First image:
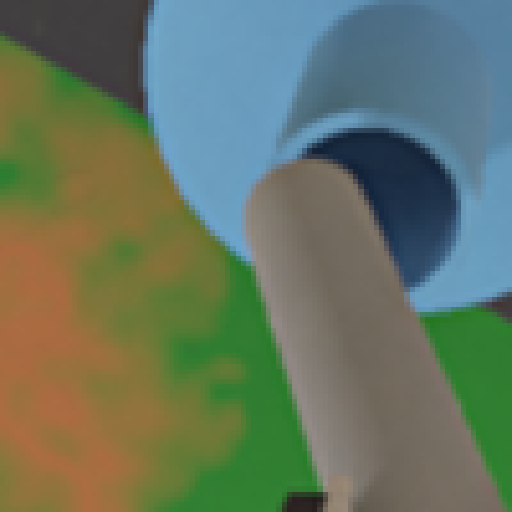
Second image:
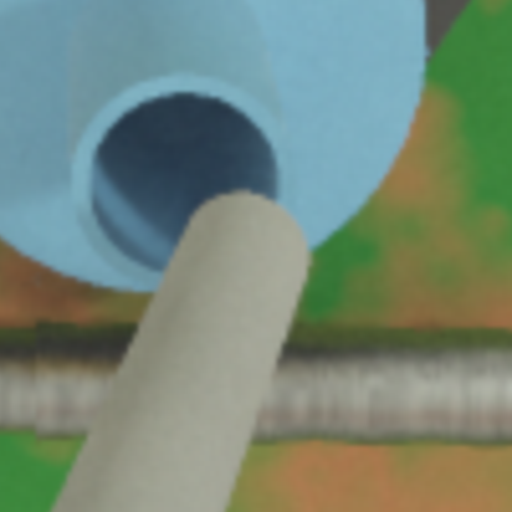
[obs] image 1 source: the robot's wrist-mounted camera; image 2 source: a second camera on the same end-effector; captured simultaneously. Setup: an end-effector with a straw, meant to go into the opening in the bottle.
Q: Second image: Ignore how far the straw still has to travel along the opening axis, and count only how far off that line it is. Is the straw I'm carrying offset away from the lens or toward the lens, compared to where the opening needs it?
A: It's offset away from the lens.

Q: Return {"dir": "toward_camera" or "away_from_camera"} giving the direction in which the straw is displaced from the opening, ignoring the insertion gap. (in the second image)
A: {"dir": "away_from_camera"}

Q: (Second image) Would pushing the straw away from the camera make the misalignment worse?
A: Yes

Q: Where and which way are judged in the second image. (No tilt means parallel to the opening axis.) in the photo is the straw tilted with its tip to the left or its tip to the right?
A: right

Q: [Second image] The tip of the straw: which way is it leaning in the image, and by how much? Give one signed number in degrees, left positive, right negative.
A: -14°

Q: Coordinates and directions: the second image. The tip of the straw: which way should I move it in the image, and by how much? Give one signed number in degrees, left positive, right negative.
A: 14°

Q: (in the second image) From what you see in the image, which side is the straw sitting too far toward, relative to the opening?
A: The right
